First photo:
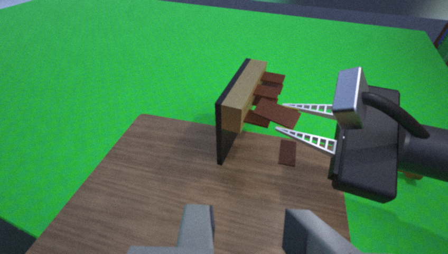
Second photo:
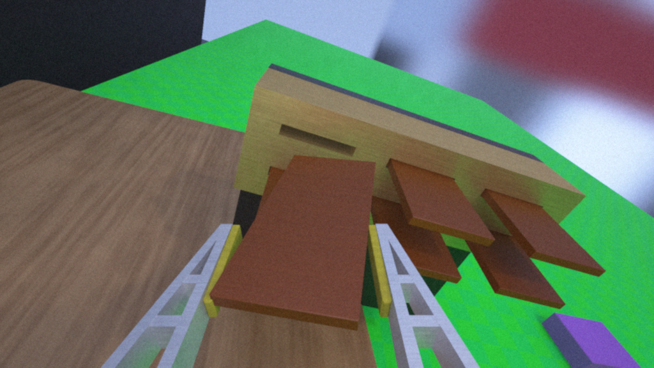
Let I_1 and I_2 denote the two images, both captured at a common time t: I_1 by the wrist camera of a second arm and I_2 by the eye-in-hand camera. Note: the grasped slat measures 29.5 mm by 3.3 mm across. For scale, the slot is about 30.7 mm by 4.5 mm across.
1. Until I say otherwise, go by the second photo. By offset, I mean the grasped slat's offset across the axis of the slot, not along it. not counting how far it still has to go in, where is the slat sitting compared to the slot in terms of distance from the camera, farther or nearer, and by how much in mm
farther, 2.5 mm
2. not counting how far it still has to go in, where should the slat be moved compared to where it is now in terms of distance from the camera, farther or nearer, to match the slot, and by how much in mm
nearer, 2.5 mm
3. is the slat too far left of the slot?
no
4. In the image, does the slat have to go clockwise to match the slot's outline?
Yes.
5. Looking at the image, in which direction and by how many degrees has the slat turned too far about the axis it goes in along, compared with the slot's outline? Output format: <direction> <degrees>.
counterclockwise 18.8
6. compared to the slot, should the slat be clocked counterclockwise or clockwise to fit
clockwise
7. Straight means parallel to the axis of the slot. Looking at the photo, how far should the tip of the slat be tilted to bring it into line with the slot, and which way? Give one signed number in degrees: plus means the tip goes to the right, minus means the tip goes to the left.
-10.9°
